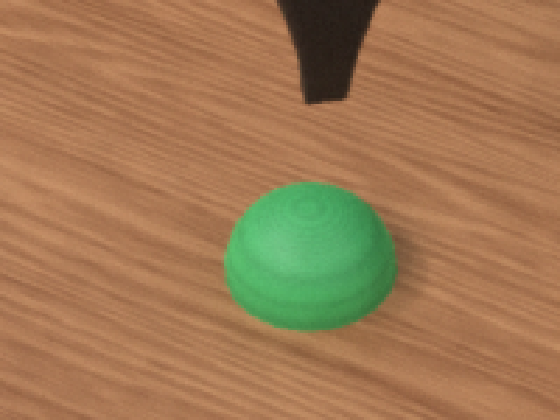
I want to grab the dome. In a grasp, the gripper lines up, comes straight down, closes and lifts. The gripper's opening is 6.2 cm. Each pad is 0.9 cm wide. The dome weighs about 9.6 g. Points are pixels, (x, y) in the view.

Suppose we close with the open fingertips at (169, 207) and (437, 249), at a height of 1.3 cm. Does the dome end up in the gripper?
No
